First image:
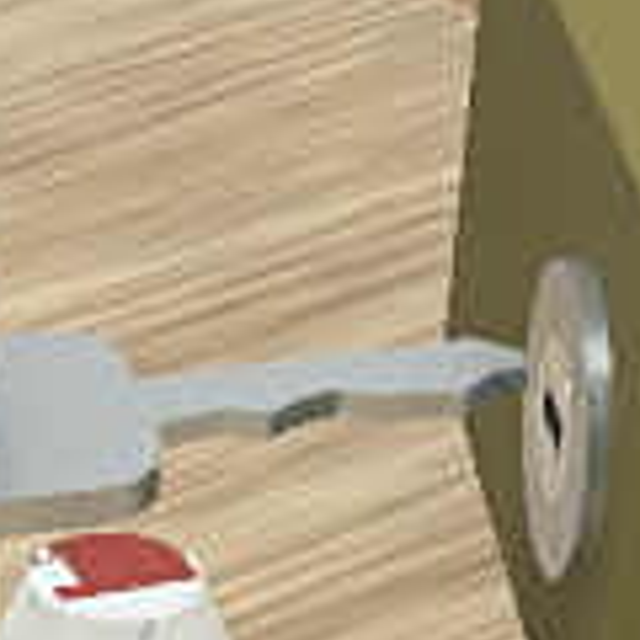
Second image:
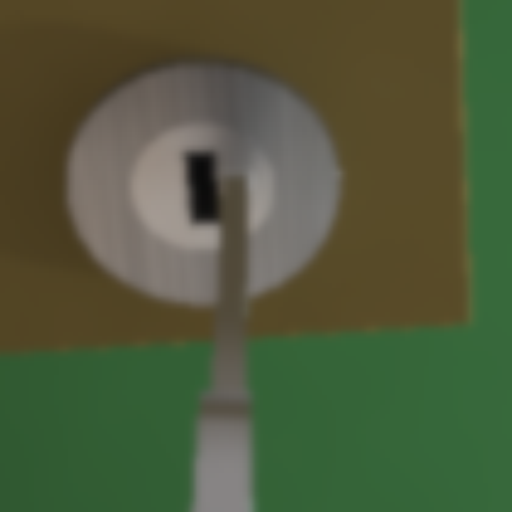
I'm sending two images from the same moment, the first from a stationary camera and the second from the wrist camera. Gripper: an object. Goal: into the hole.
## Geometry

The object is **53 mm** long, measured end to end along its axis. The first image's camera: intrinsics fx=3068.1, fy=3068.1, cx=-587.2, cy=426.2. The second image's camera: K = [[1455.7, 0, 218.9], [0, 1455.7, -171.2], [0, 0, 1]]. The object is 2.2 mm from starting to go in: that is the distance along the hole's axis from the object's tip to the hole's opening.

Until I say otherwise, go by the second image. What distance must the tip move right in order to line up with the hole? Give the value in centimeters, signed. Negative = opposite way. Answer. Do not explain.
-0.3
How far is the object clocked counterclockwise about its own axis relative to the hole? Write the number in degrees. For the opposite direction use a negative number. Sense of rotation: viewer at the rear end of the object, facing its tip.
-4.6
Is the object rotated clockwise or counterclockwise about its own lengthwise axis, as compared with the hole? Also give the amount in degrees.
4.6° clockwise
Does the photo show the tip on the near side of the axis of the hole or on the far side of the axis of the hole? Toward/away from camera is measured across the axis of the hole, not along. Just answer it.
Near side
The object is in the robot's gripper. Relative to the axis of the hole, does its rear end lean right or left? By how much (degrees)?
1.4° left
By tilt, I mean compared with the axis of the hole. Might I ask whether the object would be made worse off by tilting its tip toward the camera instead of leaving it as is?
Yes
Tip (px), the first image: [524, 371]
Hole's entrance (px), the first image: [553, 418]
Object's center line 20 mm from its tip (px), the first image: [270, 401]
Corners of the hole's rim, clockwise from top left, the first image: [547, 378], [563, 426], [559, 460], [543, 411]
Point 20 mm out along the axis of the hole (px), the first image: [289, 416]
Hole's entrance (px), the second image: [202, 187]
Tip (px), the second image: [236, 180]
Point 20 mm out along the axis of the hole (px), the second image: [198, 321]
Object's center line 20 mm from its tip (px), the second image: [230, 355]
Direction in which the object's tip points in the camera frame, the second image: [0.03, -0.48, 0.88]
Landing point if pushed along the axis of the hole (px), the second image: [236, 168]
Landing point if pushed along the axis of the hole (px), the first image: [553, 371]
